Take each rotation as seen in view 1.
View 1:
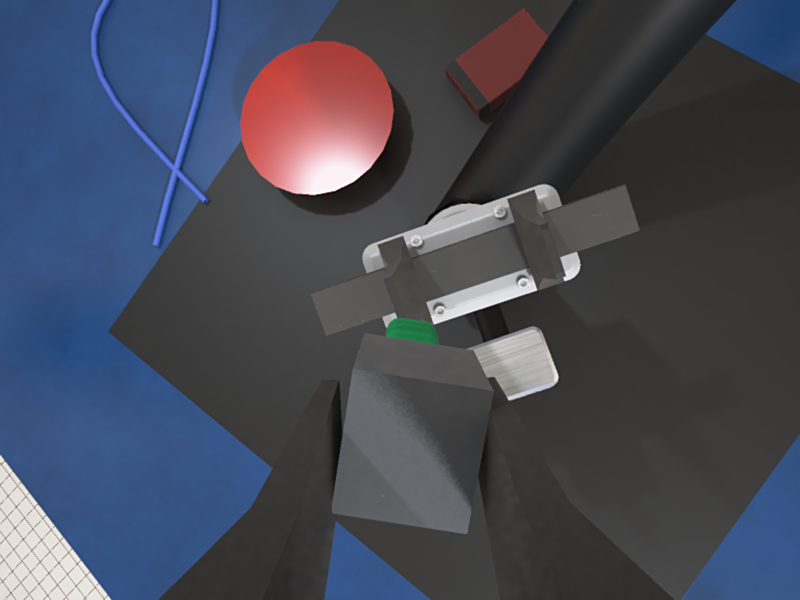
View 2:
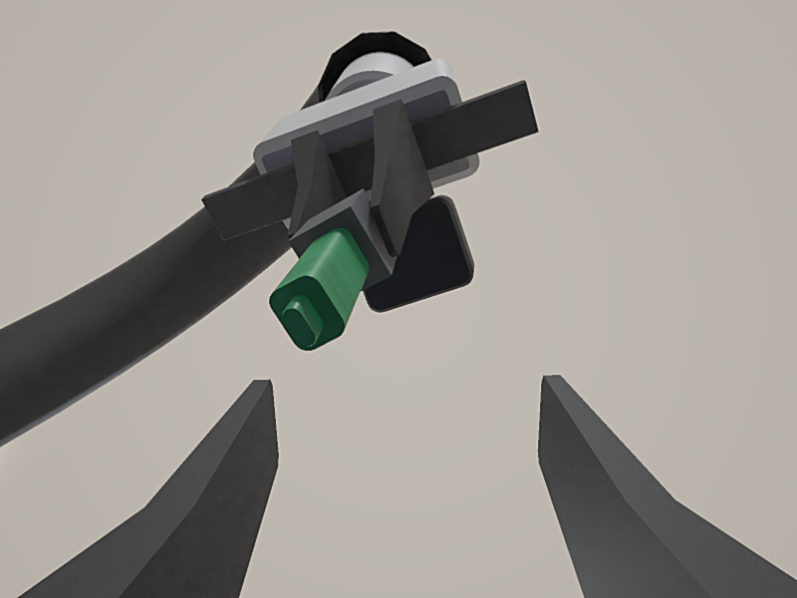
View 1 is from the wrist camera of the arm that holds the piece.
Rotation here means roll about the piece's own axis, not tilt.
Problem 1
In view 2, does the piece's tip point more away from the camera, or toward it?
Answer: Toward

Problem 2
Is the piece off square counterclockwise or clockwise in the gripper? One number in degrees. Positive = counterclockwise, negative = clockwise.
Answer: -10

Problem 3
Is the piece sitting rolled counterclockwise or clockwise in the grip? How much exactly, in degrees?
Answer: Clockwise, 10 degrees
